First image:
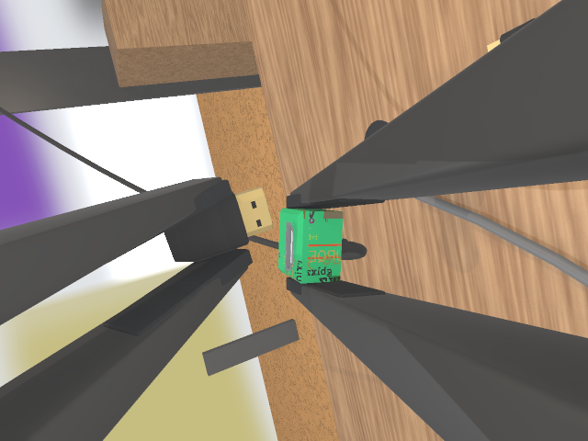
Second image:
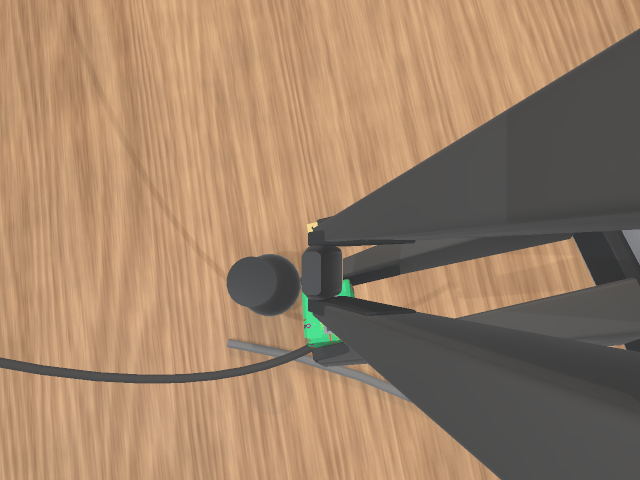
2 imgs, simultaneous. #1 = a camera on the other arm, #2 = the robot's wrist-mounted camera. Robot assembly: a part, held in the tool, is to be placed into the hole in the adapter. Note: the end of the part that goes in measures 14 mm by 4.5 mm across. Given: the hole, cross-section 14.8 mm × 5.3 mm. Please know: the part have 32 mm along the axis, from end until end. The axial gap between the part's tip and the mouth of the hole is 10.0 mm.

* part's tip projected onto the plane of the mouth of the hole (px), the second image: [341, 277]
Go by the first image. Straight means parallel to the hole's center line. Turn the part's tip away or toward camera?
away
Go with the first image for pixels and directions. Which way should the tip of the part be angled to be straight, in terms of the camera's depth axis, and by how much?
Away from the camera, 9°
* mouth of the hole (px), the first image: [289, 247]
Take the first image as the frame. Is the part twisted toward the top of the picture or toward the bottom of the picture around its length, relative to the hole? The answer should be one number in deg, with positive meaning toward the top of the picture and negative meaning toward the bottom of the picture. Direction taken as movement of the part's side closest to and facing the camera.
-10
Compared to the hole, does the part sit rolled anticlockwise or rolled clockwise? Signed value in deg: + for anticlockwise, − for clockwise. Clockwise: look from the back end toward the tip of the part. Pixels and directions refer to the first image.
-10
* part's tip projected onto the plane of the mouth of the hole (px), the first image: [296, 208]
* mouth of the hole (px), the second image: [331, 311]
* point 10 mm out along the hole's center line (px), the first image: [261, 247]
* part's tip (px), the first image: [267, 208]
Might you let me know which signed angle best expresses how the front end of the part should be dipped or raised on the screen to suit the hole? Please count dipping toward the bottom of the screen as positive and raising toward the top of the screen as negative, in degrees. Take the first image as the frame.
+18°
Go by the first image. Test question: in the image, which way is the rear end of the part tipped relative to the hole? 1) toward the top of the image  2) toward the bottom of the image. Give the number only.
2
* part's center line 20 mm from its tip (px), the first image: [206, 227]
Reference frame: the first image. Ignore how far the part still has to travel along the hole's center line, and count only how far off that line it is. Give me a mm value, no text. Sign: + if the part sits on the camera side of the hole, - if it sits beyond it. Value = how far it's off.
6.7
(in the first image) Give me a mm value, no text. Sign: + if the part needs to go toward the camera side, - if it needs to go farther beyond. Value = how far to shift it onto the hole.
-6.7
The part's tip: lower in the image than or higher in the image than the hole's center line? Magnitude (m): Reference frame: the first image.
0.0129 m higher
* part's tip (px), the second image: [337, 270]
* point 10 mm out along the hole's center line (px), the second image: [326, 306]
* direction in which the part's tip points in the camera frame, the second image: [0.30, 0.04, 0.95]
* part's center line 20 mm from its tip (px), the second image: [322, 271]
